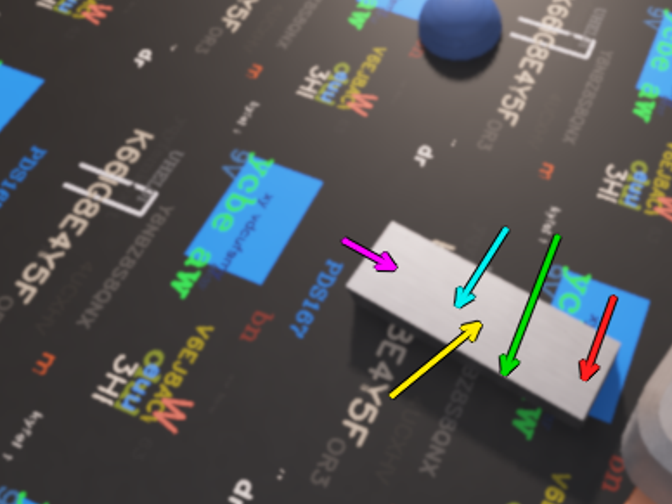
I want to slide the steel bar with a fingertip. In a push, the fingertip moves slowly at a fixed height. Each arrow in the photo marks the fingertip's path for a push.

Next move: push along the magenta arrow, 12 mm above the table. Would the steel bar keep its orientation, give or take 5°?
Yes
